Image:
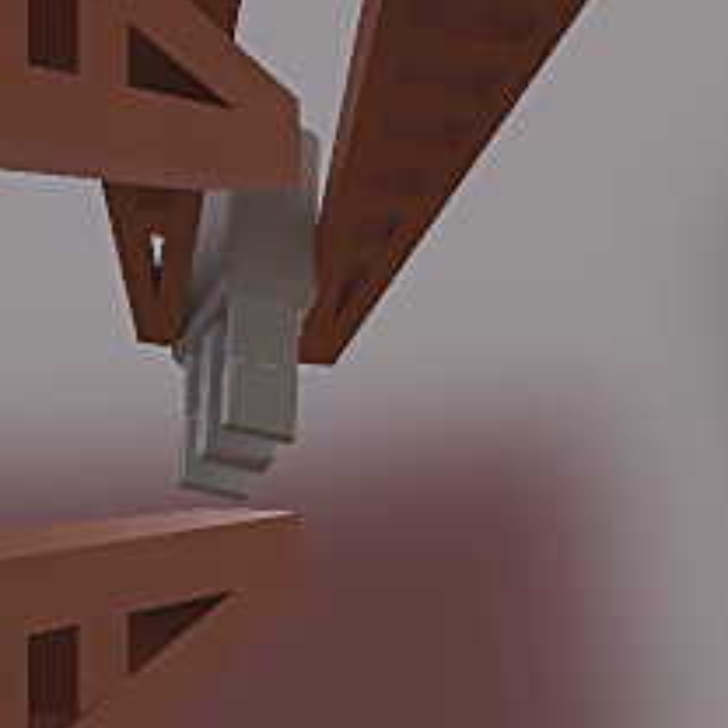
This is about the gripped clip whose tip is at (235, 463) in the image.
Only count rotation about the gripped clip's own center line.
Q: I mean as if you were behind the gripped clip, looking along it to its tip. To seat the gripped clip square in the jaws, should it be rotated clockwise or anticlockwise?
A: clockwise
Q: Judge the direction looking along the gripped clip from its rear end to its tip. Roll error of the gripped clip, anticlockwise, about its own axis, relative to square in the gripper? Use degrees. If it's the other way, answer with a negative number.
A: 13
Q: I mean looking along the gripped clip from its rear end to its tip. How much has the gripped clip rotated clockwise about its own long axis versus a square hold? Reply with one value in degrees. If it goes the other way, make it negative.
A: -13
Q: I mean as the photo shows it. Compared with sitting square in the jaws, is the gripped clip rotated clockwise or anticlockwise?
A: clockwise
